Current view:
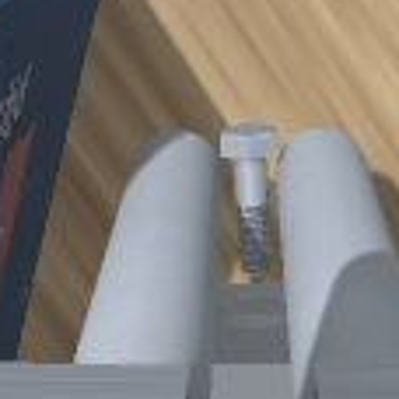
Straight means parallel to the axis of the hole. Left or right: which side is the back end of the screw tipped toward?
Left
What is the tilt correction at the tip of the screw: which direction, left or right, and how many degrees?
Left, 3°
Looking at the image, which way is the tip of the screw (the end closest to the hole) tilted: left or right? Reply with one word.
right
